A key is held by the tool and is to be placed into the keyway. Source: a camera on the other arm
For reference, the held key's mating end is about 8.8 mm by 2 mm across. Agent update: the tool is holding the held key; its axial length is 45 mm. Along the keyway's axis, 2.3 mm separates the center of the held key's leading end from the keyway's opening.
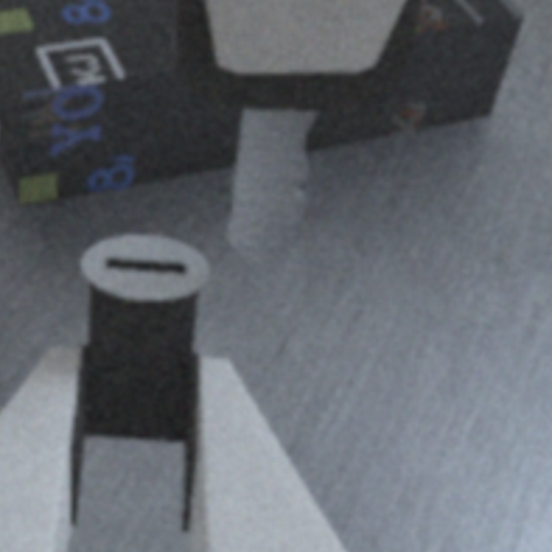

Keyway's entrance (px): x=145, y=266
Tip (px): x=263, y=257
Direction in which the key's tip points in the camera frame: [-0.10, 0.86, 0.50]
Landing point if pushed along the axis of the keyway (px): x=261, y=274
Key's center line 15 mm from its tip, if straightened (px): x=277, y=138
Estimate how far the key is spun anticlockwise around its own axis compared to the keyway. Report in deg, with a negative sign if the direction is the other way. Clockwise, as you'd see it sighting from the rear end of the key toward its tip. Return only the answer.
5
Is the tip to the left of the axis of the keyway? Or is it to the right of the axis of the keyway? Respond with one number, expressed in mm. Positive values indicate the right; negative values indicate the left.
13.3
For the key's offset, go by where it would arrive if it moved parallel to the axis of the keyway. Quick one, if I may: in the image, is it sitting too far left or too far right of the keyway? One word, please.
right
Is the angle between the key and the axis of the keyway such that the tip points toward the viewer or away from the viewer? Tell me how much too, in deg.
Away, 8°
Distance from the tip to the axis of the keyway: 13.3 mm
